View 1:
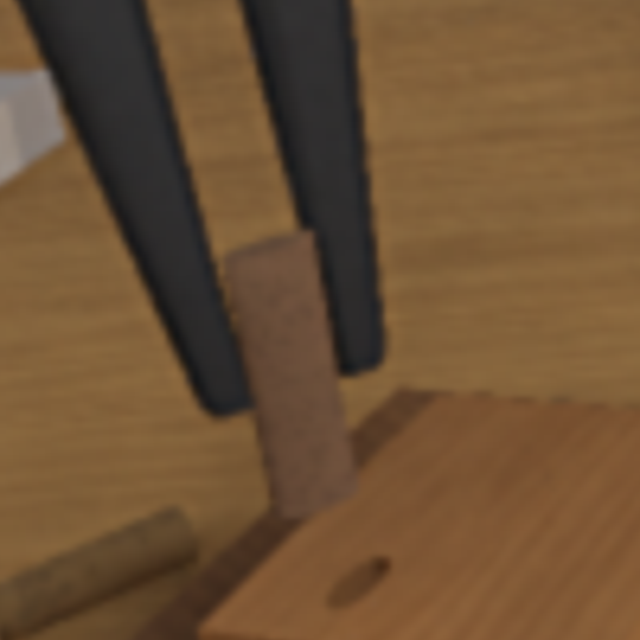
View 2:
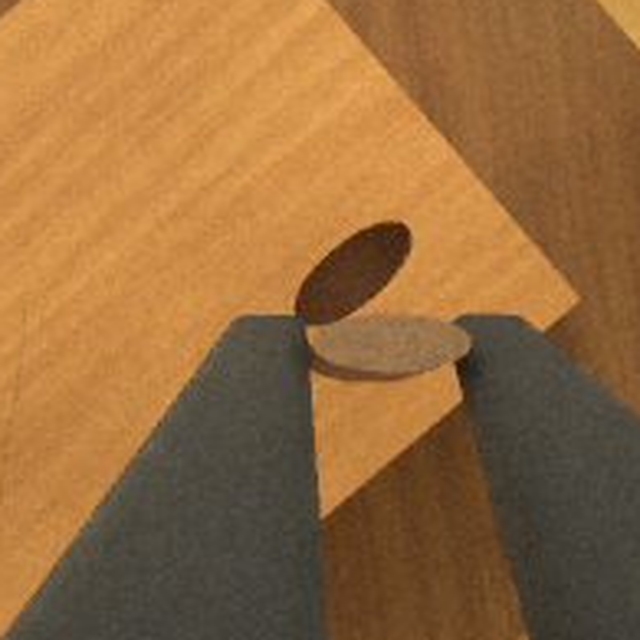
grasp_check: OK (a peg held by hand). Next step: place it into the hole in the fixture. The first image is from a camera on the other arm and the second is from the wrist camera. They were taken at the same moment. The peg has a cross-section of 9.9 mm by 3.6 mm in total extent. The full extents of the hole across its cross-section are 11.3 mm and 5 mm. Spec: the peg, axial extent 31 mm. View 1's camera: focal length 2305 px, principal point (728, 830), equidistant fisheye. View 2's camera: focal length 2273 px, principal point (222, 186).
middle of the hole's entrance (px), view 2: (353, 273)
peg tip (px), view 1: (317, 503)
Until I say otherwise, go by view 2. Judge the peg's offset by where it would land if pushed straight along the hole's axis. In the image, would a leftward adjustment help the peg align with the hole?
Yes
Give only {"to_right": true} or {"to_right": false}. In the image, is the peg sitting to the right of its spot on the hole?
{"to_right": true}
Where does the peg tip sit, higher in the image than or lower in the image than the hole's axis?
lower
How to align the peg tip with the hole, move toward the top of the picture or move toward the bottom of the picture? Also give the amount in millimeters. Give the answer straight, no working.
up, 7 mm
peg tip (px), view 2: (369, 358)
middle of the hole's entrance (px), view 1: (357, 582)
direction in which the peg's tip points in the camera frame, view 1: [0.08, 0.78, 0.62]
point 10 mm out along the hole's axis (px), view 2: (358, 269)
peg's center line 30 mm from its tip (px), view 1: (267, 251)
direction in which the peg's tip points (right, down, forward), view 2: [0.02, 0.11, 0.99]
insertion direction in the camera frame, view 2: [0.02, 0.07, 1.00]
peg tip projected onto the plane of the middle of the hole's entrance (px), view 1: (329, 560)
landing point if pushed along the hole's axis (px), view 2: (365, 358)
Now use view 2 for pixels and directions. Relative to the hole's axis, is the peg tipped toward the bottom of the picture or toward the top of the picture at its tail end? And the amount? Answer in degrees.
up, 2.2 deg
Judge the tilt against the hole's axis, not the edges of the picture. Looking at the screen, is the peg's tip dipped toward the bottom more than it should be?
Yes
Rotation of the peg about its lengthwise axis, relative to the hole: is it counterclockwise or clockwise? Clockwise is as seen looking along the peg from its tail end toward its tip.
clockwise
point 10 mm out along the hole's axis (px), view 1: (340, 501)
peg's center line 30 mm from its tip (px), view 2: (390, 343)
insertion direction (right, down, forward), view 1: [0.10, 0.80, 0.60]
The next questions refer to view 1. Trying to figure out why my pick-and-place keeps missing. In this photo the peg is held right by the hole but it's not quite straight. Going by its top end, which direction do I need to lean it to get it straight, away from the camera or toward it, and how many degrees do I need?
Away from the camera, 2.1°
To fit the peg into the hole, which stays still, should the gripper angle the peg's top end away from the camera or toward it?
Angle the top end 2.1 degrees away from the camera.
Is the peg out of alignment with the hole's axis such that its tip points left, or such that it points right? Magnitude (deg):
left, 0.5 deg
